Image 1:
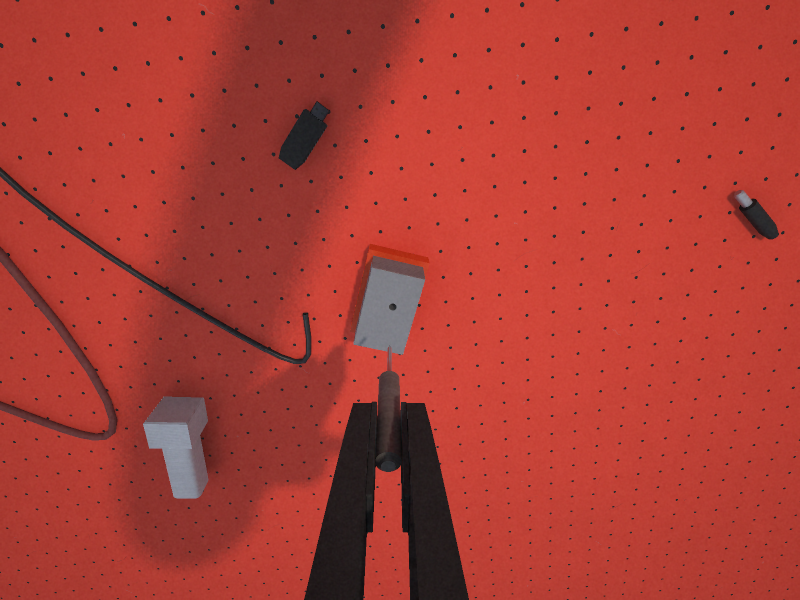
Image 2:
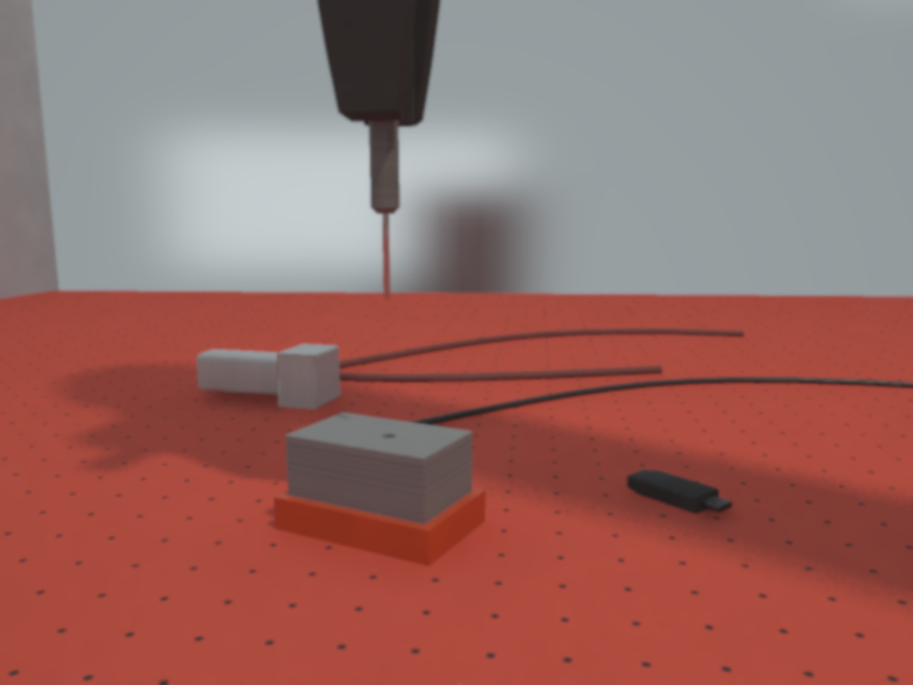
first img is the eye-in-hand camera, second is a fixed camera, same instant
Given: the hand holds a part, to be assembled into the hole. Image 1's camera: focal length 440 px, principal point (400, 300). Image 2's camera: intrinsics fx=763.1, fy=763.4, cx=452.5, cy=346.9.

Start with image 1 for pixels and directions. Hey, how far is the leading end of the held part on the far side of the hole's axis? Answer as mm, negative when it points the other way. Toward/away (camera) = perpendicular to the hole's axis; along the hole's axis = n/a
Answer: 0

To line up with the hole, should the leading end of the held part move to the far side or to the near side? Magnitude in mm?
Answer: 0 mm

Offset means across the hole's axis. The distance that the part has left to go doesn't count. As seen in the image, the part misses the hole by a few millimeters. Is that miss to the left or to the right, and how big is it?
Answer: To the left, 2 mm

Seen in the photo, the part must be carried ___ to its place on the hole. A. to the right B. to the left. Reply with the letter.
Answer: A
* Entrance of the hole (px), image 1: (392, 307)
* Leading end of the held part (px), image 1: (389, 345)
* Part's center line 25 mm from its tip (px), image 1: (389, 374)
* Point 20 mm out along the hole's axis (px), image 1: (392, 323)
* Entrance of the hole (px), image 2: (388, 436)
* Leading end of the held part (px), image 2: (387, 301)
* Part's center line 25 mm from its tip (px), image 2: (385, 219)
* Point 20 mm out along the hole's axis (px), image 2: (387, 374)
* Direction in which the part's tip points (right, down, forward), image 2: [0.00, 0.98, 0.17]
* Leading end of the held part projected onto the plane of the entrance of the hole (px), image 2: (389, 434)
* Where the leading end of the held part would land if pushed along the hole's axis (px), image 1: (390, 307)
